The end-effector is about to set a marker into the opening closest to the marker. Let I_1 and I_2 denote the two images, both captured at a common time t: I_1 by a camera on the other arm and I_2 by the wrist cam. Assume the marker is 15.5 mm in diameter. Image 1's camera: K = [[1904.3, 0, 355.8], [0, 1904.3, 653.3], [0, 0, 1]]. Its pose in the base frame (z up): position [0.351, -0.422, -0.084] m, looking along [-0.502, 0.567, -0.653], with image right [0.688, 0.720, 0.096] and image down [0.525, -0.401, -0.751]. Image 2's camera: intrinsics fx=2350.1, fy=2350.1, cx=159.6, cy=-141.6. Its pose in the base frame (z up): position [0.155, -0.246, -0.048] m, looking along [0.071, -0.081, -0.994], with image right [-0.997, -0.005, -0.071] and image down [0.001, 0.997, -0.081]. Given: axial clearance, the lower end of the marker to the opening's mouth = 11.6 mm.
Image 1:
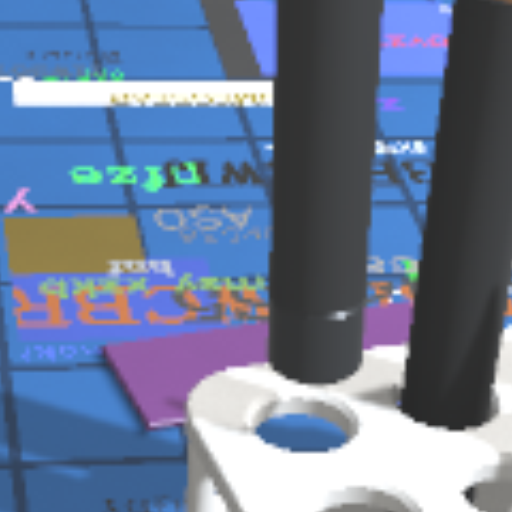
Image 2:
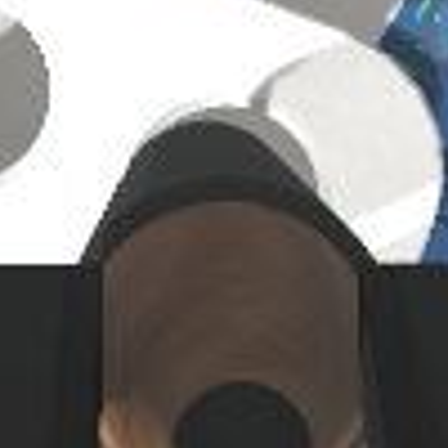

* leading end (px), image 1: [314, 364]
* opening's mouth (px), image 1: [302, 419]
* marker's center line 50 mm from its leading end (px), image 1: [327, 66]
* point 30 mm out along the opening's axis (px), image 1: [317, 261]
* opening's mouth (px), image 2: [226, 199]
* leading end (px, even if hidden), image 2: [205, 209]
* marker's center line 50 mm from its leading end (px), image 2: [213, 258]
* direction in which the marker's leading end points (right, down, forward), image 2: [0.01, 0.08, 1.00]
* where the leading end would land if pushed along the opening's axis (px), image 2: [212, 201]
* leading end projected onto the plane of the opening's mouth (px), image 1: [308, 423]
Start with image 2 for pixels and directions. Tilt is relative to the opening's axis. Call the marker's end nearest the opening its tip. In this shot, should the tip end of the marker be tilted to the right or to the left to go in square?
It should be tilted to the right.
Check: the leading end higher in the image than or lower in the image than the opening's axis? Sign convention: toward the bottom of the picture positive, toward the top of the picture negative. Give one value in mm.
+0.2
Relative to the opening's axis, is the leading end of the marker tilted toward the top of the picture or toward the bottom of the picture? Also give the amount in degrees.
0°
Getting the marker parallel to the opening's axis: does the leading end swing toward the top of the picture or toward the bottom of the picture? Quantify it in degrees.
0°
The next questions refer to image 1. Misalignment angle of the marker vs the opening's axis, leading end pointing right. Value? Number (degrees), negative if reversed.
+3
